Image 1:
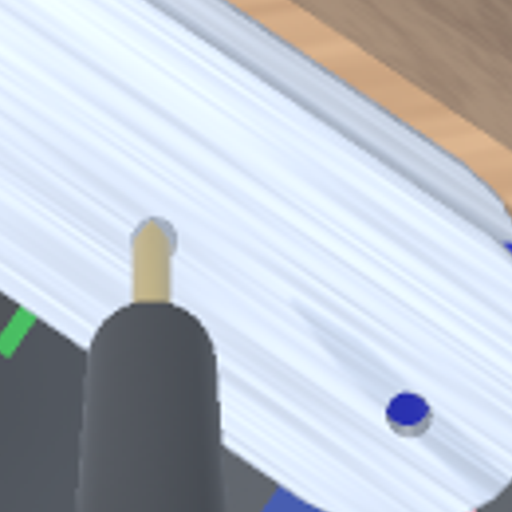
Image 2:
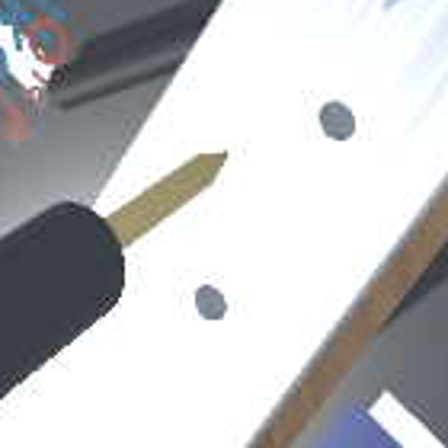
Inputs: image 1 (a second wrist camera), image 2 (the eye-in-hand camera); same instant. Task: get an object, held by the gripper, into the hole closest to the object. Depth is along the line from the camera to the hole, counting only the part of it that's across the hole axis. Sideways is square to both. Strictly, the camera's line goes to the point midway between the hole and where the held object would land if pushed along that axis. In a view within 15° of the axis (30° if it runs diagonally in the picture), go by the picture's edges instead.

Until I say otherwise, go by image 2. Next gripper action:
Shift the object 4.3 mm toward the bottom of the picture and 4.3 mm toward the viewer. Then push it straight in.
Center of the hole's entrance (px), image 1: (155, 240)
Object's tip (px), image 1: (151, 223)
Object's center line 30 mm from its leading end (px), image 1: (151, 418)
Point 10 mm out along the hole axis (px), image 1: (150, 292)
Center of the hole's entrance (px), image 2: (337, 120)
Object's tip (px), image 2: (227, 152)
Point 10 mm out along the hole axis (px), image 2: (291, 161)
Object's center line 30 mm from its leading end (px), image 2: (17, 303)
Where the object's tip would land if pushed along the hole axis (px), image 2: (282, 109)
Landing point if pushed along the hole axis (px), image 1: (157, 169)
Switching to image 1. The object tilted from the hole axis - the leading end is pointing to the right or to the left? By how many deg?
Left, 2 deg
